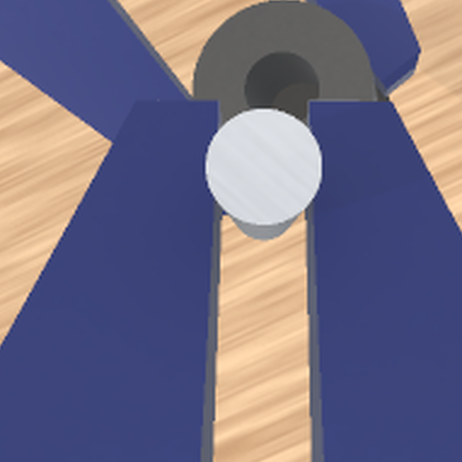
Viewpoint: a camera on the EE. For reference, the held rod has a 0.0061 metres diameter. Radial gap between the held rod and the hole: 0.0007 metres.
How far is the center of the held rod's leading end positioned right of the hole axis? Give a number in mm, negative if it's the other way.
-1.7
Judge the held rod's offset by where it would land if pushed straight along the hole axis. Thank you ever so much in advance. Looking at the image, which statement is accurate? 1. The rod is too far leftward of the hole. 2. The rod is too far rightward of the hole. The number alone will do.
1
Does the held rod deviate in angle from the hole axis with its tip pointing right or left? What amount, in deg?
Left, 7°
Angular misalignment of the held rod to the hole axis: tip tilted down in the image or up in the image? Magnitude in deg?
Down, 1°
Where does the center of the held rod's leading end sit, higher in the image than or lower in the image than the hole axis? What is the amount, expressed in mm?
Lower, 11.8 mm
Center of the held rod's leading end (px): (263, 208)
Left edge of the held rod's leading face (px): (232, 208)
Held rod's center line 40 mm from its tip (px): (263, 177)
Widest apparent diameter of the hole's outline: 75 px
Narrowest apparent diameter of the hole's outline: 74 px
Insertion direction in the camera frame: [0.12, 0.11, 0.99]
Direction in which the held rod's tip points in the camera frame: [-0.01, 0.13, 0.99]
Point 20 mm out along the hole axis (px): (253, 53)
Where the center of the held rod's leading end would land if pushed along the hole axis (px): (264, 208)
